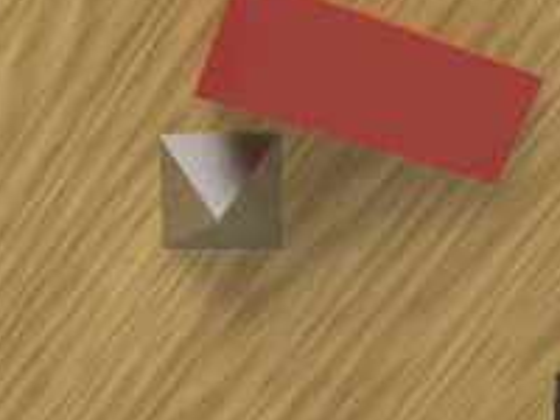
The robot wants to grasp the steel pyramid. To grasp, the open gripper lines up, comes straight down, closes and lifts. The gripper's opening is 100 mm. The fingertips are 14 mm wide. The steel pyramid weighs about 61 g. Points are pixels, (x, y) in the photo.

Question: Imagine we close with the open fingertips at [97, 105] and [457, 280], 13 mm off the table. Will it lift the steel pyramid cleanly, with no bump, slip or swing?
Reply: No
